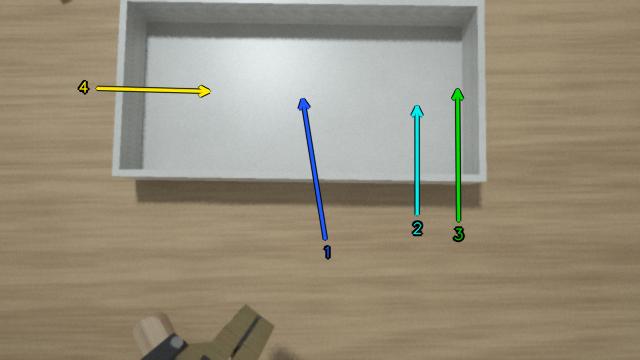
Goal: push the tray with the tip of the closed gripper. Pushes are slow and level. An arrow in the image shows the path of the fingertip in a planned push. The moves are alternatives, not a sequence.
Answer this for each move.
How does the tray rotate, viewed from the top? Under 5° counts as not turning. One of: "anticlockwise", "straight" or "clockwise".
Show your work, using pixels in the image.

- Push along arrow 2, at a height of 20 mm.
Center of mass: [302, 96]
Path: [417, 214] to [417, 107]
Looking along the push, its line passes 70 mm right of the center of mass.
Pushing on the right turns it counterclockwise.
Answer: anticlockwise

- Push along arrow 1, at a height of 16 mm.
Center of mass: [302, 96]
Path: [325, 238] to [302, 99]
The line of the push goes through the center of mass.
That leaves almost no lever to turn it.
Answer: straight

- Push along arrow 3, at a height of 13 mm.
Center of mass: [302, 96]
Path: [458, 220] to [457, 90]
Looking along the push, its line passes 97 mm right of the center of mass.
Pushing on the right turns it counterclockwise.
Answer: anticlockwise
